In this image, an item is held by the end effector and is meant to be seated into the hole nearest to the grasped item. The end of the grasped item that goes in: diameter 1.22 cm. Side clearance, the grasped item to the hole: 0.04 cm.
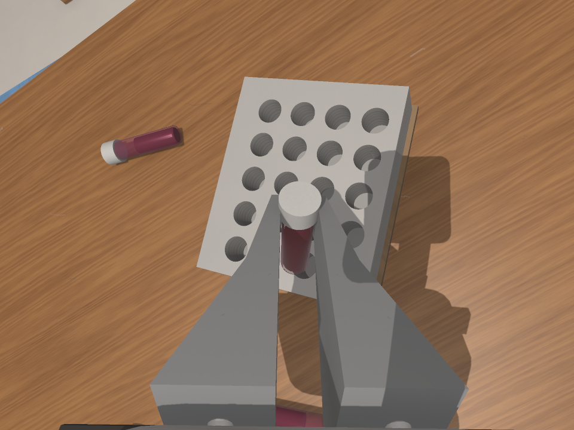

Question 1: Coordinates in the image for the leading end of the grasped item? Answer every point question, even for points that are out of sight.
x=294, y=262
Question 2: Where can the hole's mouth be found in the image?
x=304, y=265
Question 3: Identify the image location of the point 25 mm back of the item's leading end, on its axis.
x=296, y=235
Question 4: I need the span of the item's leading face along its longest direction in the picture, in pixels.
25 px
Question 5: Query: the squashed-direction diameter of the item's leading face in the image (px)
22 px
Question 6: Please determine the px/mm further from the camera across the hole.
2.0
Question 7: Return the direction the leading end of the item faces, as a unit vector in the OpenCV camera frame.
[-0.02, 0.54, 0.84]
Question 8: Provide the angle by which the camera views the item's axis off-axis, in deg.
26°
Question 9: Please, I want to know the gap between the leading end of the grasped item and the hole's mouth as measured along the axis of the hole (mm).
13.8 mm
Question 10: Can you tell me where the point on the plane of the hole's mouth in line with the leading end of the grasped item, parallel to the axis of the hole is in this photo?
x=303, y=264
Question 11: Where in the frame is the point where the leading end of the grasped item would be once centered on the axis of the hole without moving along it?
x=294, y=263
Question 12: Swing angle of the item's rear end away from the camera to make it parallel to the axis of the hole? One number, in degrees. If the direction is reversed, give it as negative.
16
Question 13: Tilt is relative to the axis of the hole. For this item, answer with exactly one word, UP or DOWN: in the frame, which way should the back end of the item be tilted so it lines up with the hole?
DOWN
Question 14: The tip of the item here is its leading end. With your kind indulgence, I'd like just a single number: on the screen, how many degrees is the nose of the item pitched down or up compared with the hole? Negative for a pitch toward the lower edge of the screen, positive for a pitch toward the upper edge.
-26°
